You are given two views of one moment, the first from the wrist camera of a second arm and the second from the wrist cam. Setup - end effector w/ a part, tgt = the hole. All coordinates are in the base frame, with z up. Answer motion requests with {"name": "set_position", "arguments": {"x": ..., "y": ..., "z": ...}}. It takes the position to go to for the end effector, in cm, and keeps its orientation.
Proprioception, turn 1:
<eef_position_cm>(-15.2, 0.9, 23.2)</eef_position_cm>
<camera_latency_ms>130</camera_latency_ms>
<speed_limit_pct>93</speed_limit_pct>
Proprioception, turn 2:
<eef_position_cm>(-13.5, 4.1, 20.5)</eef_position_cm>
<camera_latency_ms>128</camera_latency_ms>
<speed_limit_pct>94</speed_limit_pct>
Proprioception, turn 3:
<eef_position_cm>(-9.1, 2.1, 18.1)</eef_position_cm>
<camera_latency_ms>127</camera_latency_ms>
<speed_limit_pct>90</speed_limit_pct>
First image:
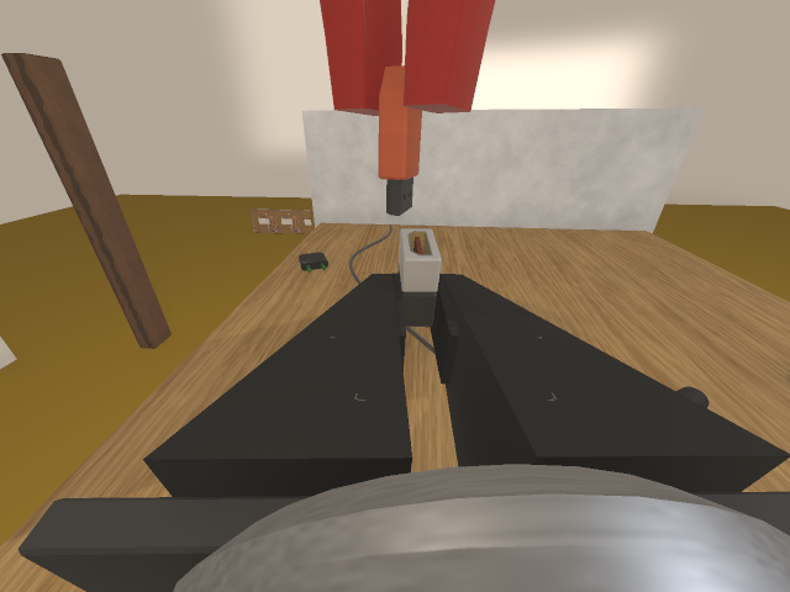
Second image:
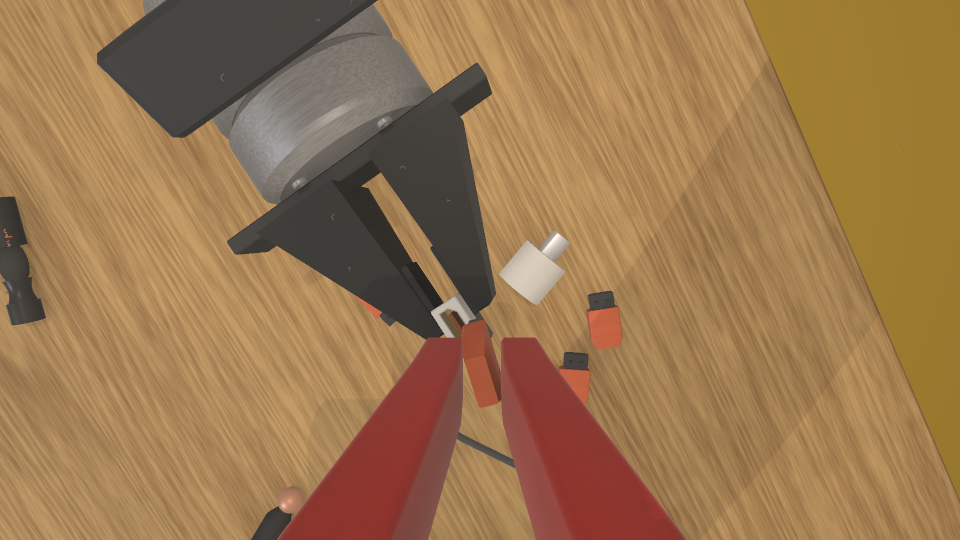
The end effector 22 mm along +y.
{"name": "set_position", "arguments": {"x": -9.1, "y": 4.3, "z": 18.1}}
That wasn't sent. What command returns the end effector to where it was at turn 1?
{"name": "set_position", "arguments": {"x": -15.2, "y": 0.9, "z": 23.2}}
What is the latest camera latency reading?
127 ms
